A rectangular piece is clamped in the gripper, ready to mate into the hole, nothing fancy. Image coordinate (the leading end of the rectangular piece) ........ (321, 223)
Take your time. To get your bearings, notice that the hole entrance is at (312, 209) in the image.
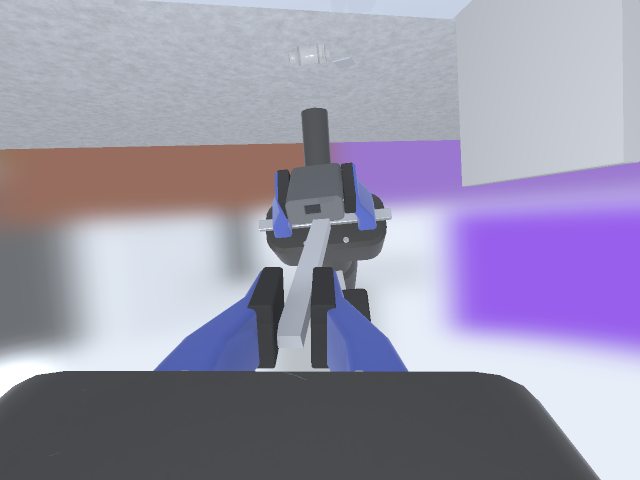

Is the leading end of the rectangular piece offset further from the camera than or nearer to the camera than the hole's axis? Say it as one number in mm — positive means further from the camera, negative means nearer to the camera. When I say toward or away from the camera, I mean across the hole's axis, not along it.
-4.4

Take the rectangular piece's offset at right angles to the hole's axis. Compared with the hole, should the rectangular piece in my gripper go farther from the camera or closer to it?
It should go farther from the camera.
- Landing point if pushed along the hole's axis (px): (322, 204)

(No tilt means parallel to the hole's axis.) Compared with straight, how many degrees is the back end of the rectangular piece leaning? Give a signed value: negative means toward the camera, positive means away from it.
-6°

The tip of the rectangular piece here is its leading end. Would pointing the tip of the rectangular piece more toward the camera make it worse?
No

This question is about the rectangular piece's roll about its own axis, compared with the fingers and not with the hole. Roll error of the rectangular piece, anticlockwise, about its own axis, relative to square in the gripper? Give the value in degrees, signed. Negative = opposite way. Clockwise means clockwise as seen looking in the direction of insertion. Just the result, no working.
+8

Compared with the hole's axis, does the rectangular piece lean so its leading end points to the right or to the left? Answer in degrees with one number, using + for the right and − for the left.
+7

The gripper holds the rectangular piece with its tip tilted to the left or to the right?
The tip is tilted to the right.

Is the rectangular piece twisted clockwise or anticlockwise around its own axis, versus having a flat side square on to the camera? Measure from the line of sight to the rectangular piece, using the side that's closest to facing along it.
Anticlockwise
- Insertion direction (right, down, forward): [0.02, -0.61, 0.79]
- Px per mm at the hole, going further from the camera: 1.4
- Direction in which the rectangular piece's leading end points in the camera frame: [0.14, -0.51, 0.85]
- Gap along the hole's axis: 20.4 mm
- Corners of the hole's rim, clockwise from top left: (304, 206), (319, 204), (321, 212), (305, 214)
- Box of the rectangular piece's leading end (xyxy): [313, 218, 330, 228]
